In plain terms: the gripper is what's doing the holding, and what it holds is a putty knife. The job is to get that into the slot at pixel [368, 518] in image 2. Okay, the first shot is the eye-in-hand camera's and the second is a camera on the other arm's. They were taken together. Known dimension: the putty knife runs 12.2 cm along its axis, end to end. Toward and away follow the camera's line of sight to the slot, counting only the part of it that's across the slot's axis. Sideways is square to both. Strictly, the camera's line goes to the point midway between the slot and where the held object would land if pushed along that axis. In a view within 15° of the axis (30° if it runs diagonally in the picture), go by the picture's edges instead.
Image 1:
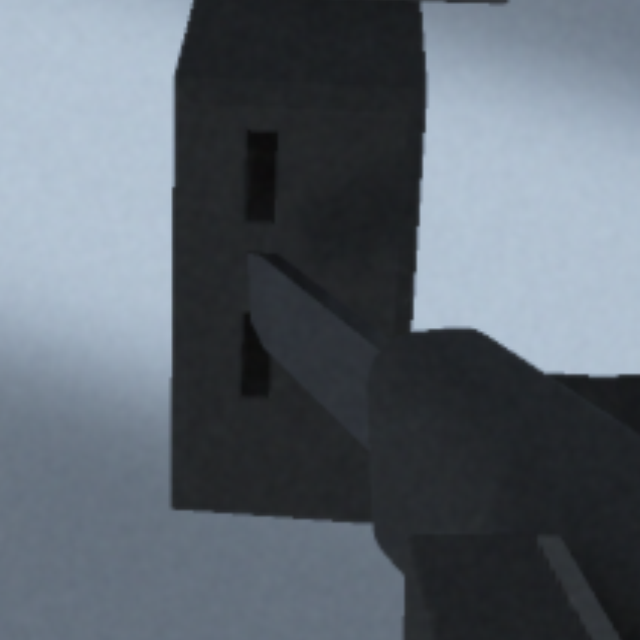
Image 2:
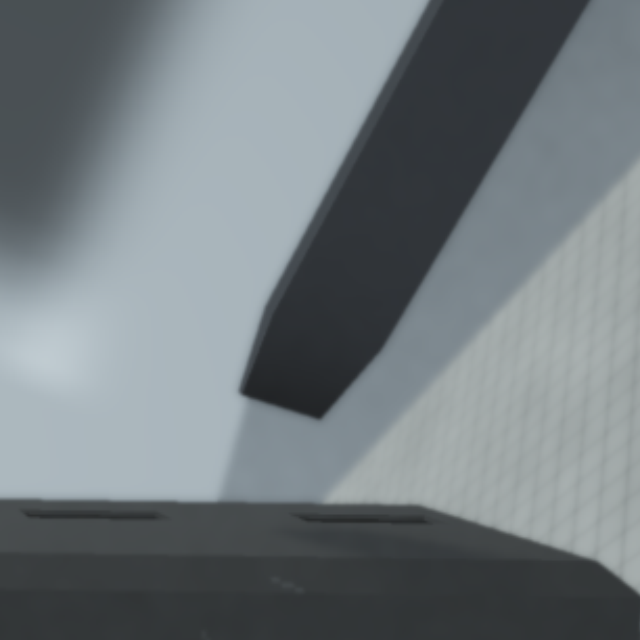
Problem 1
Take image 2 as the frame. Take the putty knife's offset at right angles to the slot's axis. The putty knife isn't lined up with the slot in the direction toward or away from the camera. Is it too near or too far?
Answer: Too near
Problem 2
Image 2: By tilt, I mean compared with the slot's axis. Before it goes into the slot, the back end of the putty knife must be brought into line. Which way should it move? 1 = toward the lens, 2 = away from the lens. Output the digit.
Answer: 2
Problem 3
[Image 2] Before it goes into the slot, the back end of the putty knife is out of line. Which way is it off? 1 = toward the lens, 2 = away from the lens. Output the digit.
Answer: 1
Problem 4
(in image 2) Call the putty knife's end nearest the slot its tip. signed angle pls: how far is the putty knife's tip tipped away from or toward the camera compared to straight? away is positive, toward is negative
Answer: +10°
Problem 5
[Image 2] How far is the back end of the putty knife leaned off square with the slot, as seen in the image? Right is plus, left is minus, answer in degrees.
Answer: 23°
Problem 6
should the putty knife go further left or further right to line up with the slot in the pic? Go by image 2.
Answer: further right
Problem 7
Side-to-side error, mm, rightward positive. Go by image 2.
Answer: -8 mm
